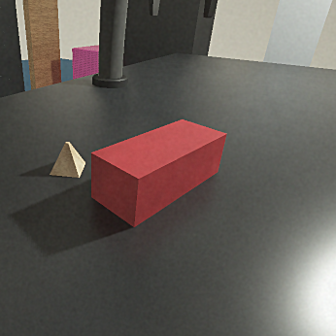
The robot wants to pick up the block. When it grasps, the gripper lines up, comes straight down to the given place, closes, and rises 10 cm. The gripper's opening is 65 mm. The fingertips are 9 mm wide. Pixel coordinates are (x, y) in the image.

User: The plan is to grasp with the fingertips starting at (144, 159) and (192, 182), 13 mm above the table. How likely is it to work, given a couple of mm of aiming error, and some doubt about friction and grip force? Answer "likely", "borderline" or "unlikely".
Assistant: likely
